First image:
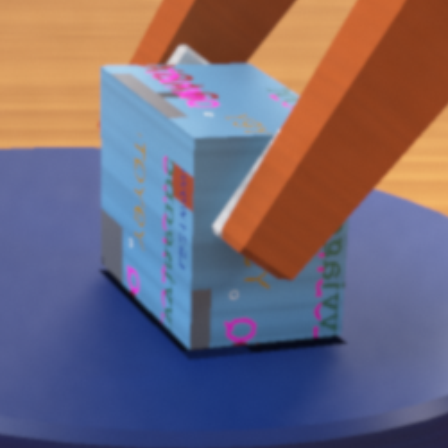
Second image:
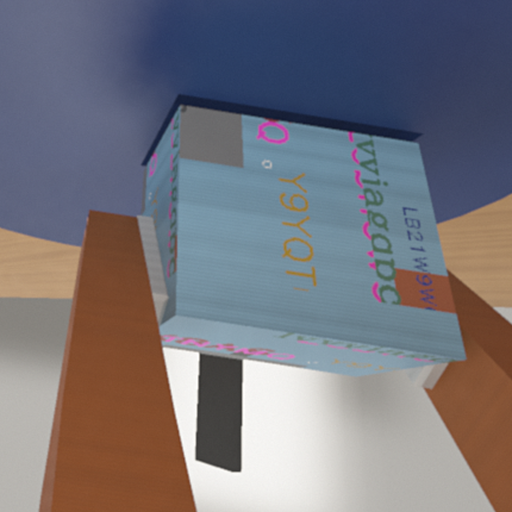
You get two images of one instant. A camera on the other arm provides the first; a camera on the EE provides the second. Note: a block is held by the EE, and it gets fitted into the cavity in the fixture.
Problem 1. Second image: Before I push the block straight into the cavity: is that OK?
Yes. It's lined up and straight, so slide it straight in.
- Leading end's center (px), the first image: [218, 297]
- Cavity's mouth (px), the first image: [220, 306]
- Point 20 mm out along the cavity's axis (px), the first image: [224, 149]
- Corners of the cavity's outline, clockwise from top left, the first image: [98, 269], [247, 259], [347, 343], [189, 359]
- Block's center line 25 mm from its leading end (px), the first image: [224, 98]
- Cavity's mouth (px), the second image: [266, 151]
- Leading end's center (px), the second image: [265, 159]
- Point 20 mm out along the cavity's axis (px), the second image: [275, 296]
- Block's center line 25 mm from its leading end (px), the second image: [278, 349]
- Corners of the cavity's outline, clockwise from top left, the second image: [178, 93], [424, 133], [334, 196], [140, 165]
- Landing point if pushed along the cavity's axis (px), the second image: [265, 152]
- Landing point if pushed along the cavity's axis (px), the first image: [218, 306]
